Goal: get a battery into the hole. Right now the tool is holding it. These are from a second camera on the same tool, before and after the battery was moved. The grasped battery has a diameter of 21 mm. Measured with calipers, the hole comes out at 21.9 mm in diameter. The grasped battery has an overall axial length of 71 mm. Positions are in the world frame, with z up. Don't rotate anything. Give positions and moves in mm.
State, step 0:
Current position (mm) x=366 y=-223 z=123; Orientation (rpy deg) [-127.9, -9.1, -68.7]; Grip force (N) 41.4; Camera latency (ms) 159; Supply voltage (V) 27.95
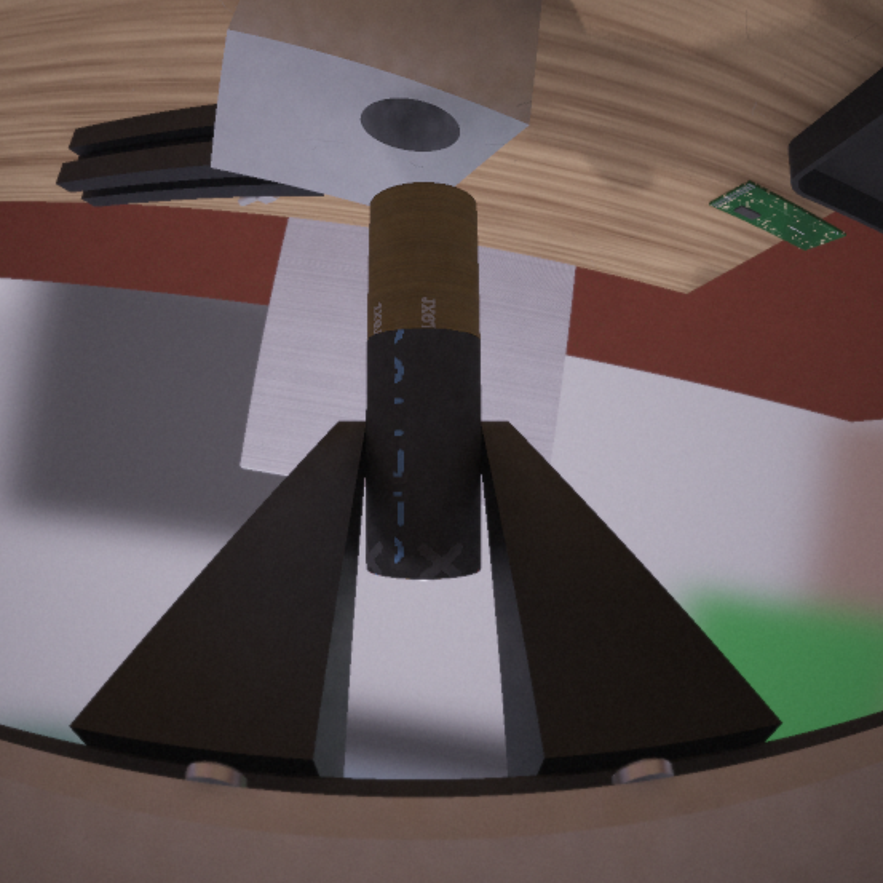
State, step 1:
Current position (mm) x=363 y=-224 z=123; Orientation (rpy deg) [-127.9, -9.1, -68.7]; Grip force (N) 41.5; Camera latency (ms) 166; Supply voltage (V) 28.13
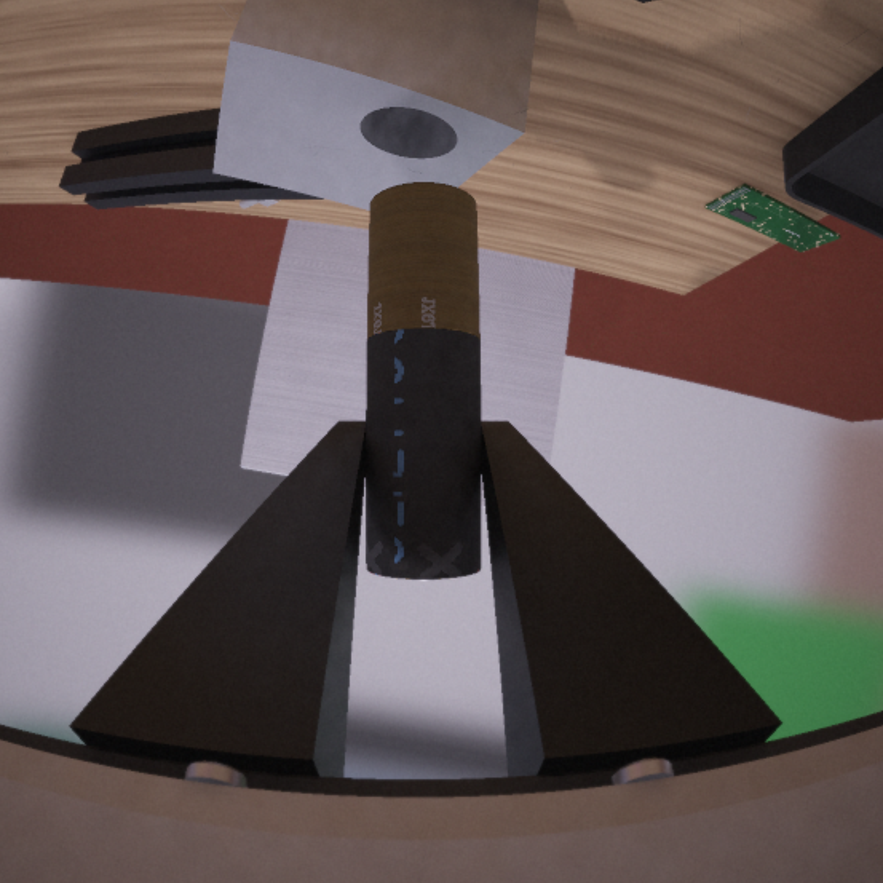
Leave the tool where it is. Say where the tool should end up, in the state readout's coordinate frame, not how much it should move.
x=363 y=-224 z=123
